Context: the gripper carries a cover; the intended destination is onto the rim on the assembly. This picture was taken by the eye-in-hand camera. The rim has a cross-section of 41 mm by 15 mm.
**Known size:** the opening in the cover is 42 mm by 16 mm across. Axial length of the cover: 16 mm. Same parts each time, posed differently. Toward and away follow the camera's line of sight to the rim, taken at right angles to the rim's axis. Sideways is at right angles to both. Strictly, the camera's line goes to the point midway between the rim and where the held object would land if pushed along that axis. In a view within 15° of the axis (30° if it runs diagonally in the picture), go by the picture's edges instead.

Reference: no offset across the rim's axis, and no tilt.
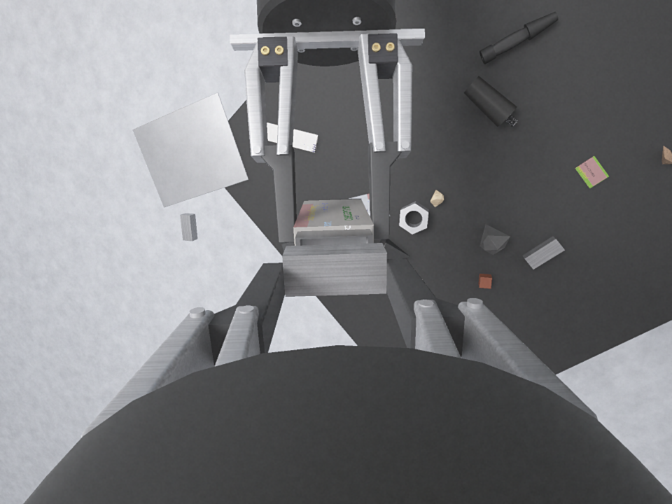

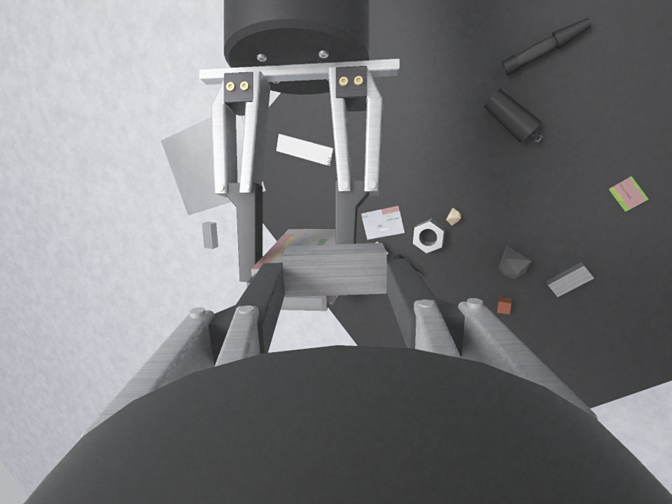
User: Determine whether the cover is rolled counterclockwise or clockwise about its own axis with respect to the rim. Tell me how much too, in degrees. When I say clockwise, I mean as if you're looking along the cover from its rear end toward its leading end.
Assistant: 0.0°

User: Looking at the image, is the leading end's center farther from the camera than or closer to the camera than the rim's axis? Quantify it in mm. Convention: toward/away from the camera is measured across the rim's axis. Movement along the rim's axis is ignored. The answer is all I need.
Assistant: 29.1 mm closer

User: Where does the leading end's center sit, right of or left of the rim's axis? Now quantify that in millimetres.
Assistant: 14.6 mm right

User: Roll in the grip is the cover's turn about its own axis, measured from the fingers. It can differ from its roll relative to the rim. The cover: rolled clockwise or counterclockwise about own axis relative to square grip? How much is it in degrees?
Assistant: 0.0°

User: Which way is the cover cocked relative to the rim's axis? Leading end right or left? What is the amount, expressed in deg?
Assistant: 6.2° left

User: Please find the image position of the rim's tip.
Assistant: (286,296)

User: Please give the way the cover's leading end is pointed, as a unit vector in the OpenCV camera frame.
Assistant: [-0.01, -0.30, 0.95]

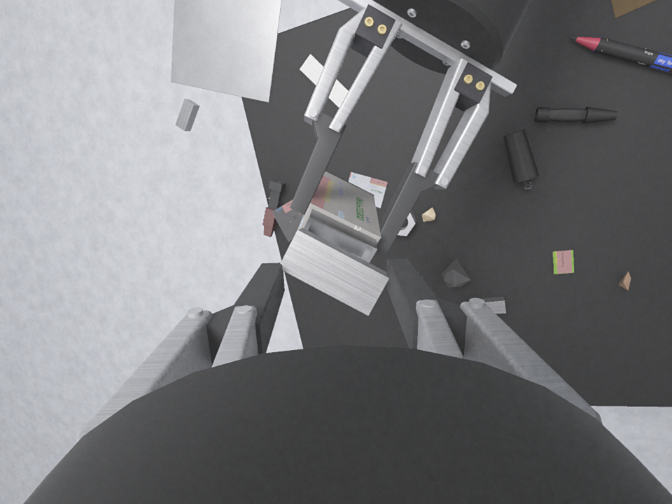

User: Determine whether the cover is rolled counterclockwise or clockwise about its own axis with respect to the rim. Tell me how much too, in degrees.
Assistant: 0.5° clockwise

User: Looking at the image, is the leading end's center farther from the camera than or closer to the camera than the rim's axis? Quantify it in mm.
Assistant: 0.2 mm farther

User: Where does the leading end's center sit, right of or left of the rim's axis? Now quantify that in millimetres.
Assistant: 0.0 mm

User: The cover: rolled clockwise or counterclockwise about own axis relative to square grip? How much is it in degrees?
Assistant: 29.5° clockwise

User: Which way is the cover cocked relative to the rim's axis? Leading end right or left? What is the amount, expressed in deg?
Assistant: 2.6° right

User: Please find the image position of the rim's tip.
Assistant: (337,244)

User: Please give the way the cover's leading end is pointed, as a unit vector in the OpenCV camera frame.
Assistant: [0.06, -0.12, 0.99]

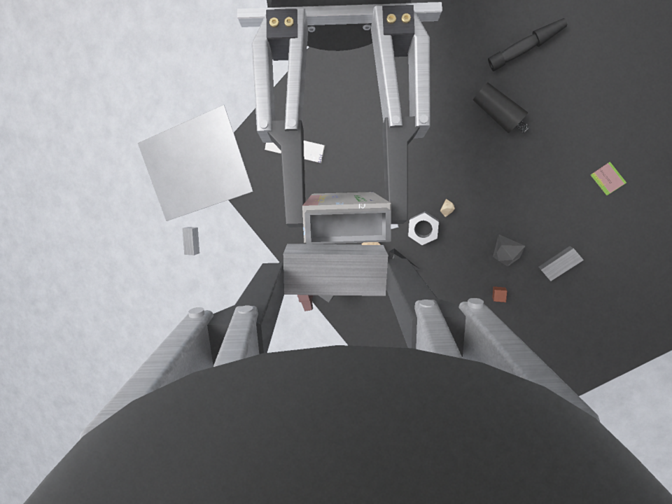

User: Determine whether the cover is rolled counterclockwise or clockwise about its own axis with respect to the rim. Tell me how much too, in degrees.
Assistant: 2.8° clockwise

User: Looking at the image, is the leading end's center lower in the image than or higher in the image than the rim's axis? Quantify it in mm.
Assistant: 16.6 mm lower

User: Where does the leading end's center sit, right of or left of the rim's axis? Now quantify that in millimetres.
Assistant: 6.3 mm left

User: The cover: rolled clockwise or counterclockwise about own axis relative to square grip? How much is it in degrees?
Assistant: 2.8° clockwise

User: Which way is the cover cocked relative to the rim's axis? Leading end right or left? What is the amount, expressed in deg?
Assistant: 0.4° left

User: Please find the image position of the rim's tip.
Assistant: (348,227)

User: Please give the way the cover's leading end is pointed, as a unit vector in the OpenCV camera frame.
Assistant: [-0.01, -0.30, 0.95]

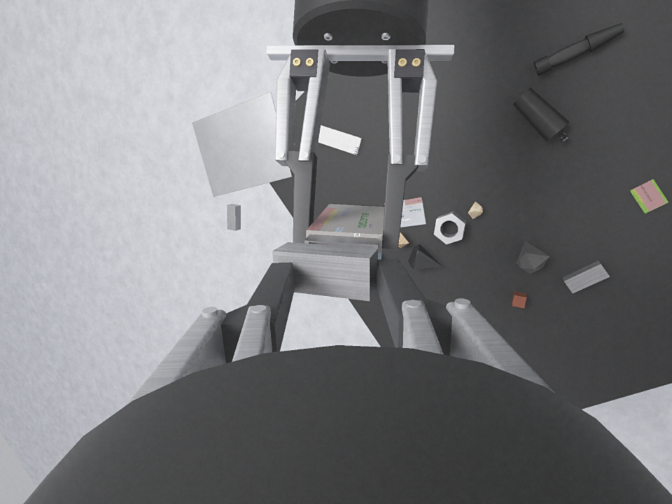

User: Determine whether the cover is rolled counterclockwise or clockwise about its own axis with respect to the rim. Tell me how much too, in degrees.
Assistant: 3.2° counterclockwise

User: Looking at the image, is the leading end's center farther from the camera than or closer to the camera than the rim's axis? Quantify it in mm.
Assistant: 5.2 mm closer

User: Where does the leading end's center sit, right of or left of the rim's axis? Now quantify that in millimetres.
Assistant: 2.3 mm left

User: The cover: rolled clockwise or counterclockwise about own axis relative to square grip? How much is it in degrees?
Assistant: 0.1° clockwise

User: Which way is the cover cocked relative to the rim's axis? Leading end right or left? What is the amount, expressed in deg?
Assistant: 10.7° right

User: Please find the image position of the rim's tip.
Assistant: (340,255)

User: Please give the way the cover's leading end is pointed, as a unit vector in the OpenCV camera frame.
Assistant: [0.33, -0.28, 0.90]
